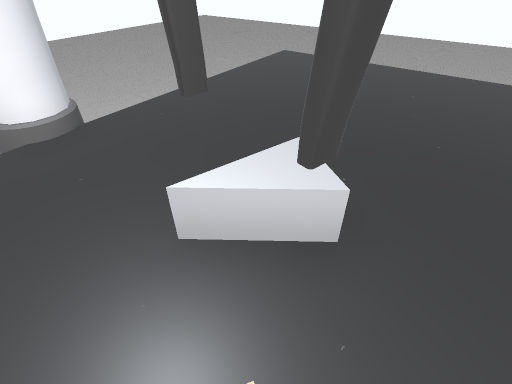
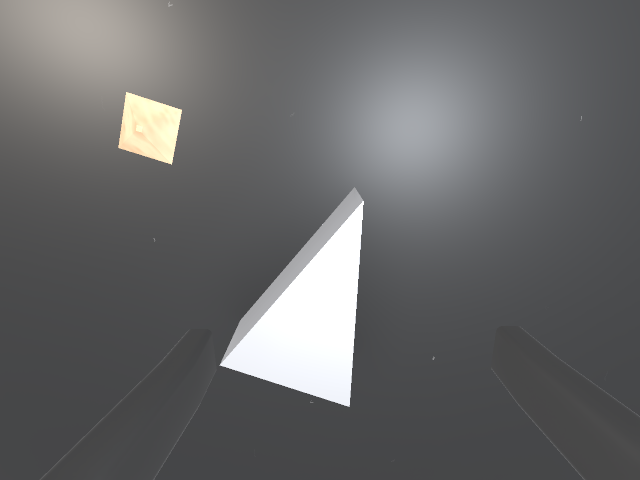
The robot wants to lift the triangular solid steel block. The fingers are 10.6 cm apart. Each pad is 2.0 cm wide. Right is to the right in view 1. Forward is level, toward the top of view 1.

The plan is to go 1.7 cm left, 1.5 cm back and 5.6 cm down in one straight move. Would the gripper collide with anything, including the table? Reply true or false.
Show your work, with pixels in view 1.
Path of the gripper's tip: (243, 118) to (218, 206)
Height above the table: 7.3 cm to 1.7 cm
Nothing is in the way.
Answer: false
